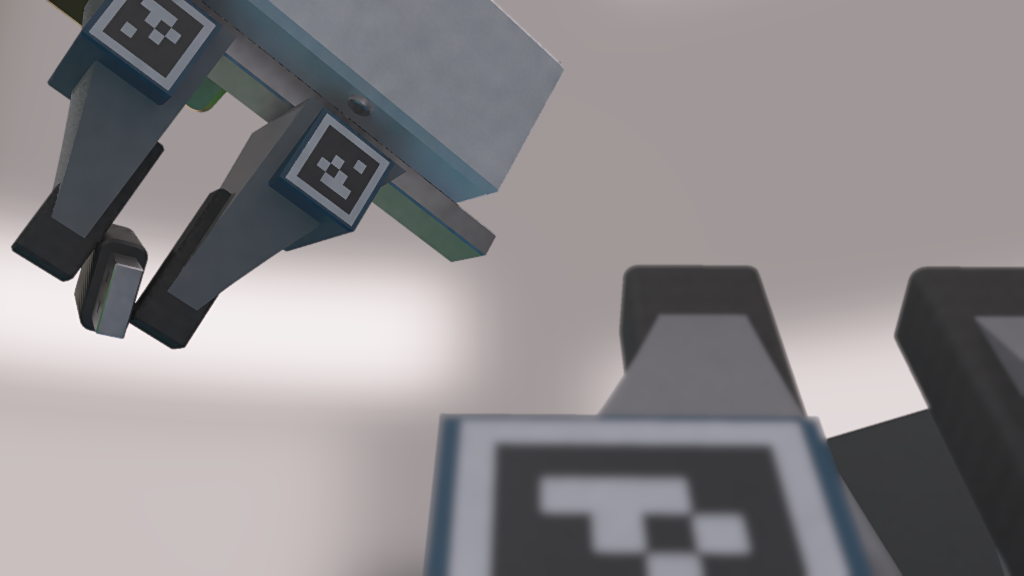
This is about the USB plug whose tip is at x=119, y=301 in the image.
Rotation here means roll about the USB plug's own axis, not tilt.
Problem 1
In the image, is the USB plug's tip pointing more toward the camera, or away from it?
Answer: toward
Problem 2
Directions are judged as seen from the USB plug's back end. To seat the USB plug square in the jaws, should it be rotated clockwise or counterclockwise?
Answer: counterclockwise
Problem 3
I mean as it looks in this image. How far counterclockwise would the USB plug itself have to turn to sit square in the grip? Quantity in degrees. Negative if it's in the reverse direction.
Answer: -20
